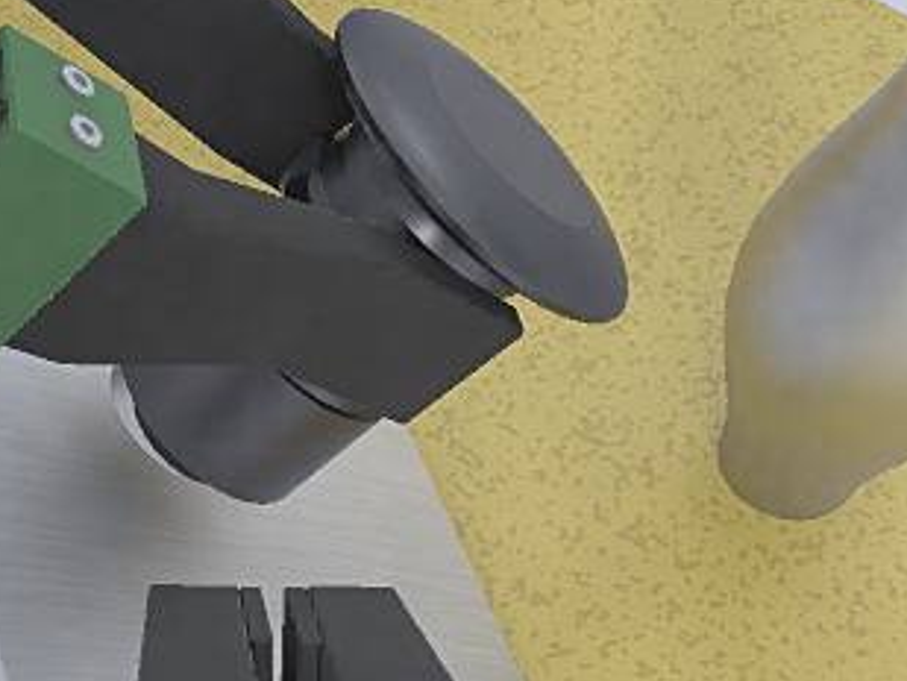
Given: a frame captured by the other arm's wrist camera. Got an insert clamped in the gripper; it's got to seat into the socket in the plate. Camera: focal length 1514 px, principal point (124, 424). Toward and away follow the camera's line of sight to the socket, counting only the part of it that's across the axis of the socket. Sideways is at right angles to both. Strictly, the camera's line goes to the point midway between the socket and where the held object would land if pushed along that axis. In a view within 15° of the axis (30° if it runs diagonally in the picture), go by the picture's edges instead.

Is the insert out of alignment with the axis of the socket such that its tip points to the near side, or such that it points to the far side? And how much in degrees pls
Near side, 1 deg
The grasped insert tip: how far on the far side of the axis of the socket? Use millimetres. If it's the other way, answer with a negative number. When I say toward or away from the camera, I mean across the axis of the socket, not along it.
-12.1
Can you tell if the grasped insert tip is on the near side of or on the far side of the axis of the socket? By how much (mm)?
Near side, 12.1 mm
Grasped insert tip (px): (184, 430)
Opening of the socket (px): (174, 416)
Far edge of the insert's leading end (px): (209, 407)
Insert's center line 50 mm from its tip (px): (399, 238)
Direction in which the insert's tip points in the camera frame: [-0.62, 0.57, 0.54]
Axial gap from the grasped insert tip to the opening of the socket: 7.3 mm
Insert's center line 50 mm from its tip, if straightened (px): (396, 239)
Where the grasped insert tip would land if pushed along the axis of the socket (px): (157, 454)
